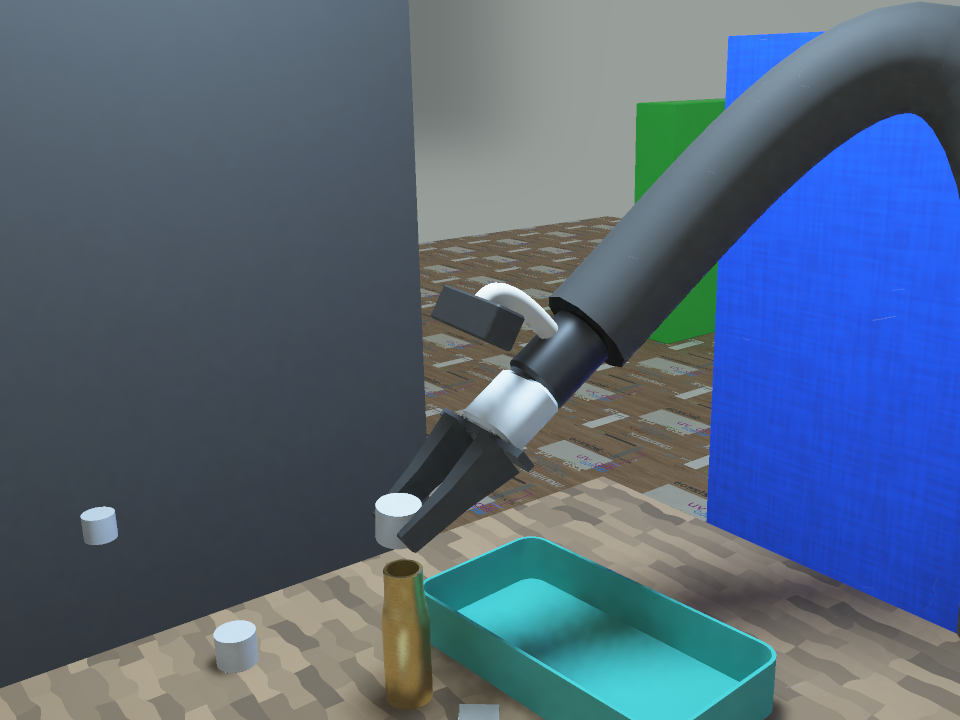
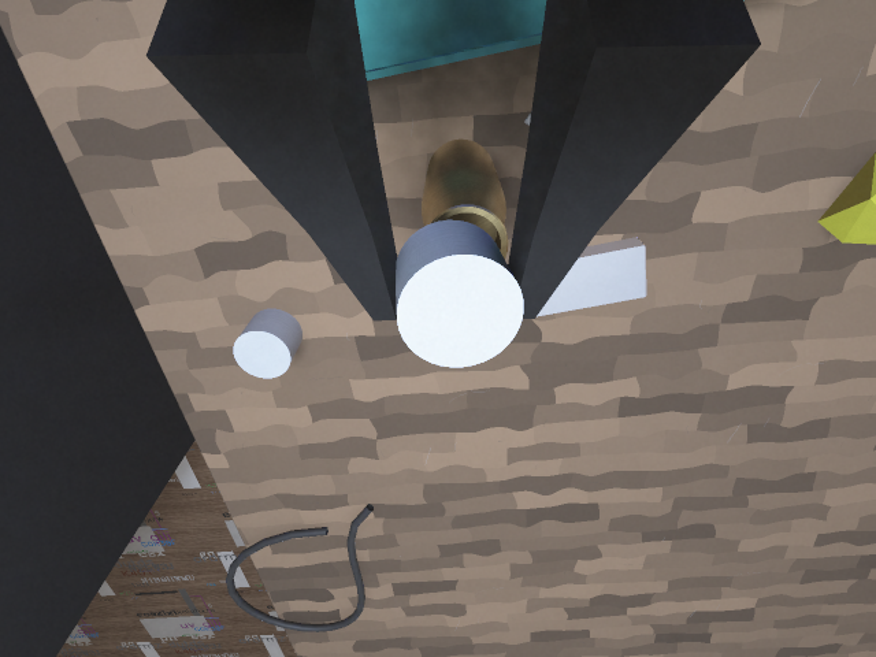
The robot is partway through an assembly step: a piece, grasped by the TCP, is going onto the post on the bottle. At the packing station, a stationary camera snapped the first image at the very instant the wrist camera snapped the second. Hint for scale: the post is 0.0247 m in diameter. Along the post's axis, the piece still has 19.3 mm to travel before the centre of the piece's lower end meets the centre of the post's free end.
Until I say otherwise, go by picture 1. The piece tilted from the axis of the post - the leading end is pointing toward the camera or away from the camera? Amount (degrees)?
away, 6°
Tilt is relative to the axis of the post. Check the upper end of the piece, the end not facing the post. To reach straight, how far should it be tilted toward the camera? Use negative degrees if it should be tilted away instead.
-6°
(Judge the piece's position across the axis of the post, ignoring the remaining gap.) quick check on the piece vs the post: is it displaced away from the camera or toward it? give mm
away from the camera, 4.6 mm
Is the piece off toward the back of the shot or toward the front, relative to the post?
Toward the back
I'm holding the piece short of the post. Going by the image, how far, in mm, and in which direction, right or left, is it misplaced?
1.8 mm, left
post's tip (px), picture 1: (403, 568)
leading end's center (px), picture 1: (398, 537)
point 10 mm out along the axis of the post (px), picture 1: (402, 553)
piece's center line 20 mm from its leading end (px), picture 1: (398, 508)
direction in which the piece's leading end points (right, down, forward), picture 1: [-0.04, 0.93, 0.37]
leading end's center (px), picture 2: (449, 272)
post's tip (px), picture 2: (466, 246)
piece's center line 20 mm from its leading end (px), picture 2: (459, 307)
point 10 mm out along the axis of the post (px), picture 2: (467, 259)
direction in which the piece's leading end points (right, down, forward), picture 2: [-0.11, -0.48, 0.87]
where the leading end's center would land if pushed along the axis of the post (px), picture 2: (449, 245)
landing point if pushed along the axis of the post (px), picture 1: (399, 565)
